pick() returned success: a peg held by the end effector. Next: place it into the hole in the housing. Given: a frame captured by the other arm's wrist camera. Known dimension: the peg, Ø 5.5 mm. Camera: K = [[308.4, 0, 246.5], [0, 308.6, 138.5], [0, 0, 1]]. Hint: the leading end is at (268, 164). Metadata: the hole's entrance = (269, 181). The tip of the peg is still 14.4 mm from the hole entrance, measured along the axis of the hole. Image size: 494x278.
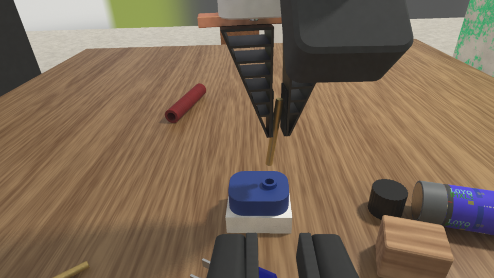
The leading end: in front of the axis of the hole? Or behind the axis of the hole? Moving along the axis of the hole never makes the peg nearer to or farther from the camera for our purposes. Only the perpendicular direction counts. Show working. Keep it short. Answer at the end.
Leading end at (268, 164), hole at (269, 181)
Gap along the axis ≈ 14.4 mm
Pushed straight in, it lands at (268, 178)
Its miss has a component of 2.5 px away from the viewer
Scale that way ≈ 0.78 px/mm
Offset = 2.5 / 0.78 = 3.2 mm
So: behind
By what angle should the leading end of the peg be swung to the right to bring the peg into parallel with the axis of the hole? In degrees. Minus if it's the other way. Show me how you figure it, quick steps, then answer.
Leading end at (268, 164)
50 mm back along its center line: (278, 105)
If it were straight, that would be at (269, 105)
The difference has a component of 9.6 px to the right
At about 1.45 px/mm, that's 9.6 / 1.45 = 6.6 mm
Its rear end leans asin(6.6 / 50) = 8° that way, so its leading end points to the left
So: 8
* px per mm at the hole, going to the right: 1.3
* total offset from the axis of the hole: 3.2 mm
